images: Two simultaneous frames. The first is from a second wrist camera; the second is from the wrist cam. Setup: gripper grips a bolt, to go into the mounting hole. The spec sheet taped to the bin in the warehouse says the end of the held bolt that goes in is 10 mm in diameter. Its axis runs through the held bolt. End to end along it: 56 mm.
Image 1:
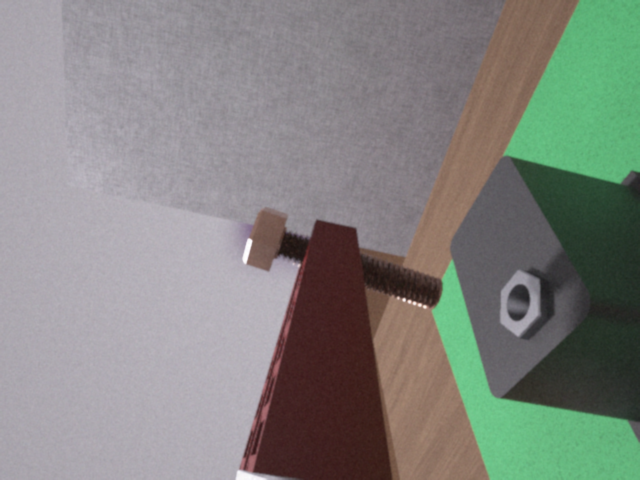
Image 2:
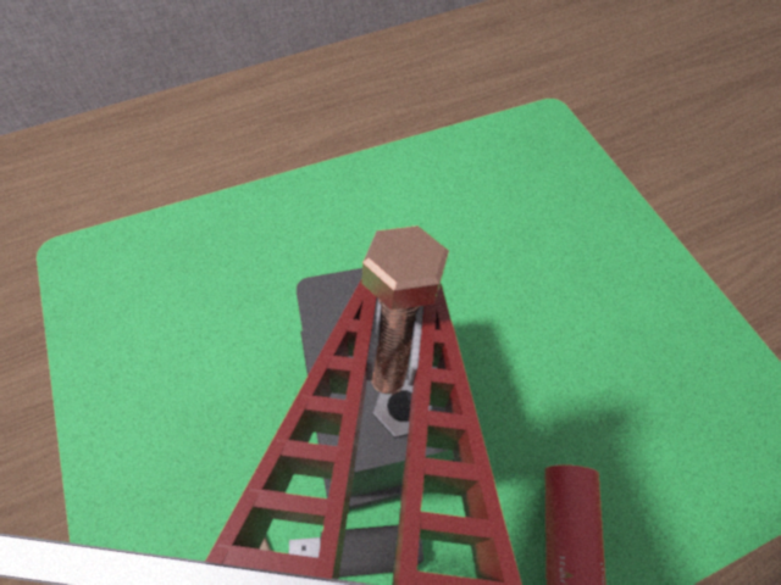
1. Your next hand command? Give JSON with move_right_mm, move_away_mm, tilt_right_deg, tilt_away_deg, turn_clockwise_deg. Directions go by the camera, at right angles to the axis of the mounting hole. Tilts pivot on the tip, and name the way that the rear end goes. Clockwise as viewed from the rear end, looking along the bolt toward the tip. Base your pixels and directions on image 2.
{"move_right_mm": 5.9, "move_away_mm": 0.0, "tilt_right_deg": -1, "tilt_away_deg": -7, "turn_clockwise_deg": 0}
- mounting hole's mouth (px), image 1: (518, 302)
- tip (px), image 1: (435, 294)
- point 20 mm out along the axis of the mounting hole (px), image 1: (452, 289)
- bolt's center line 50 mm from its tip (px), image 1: (271, 239)
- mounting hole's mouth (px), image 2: (403, 405)
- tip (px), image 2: (387, 379)
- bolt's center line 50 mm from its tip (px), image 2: (404, 270)
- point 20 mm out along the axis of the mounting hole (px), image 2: (407, 385)
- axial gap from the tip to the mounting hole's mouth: 22.3 mm
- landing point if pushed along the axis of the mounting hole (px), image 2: (385, 402)
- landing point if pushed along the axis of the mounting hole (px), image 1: (505, 308)
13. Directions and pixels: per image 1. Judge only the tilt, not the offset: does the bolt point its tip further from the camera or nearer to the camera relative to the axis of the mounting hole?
nearer
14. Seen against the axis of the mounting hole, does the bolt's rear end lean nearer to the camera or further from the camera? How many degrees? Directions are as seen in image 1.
further, 2 deg
